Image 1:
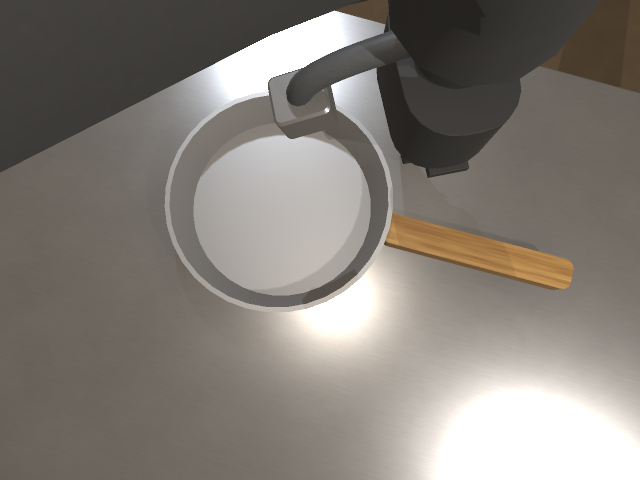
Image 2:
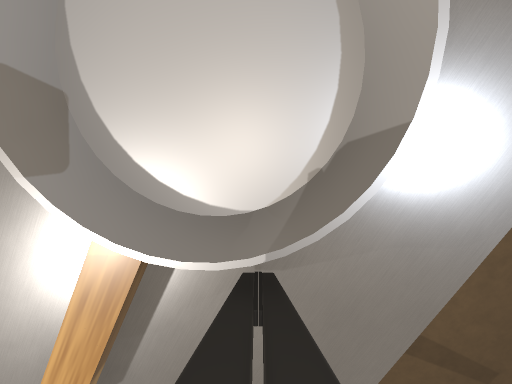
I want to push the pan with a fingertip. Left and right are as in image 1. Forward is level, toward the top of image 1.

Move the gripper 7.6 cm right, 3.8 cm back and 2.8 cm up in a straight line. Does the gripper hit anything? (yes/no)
no
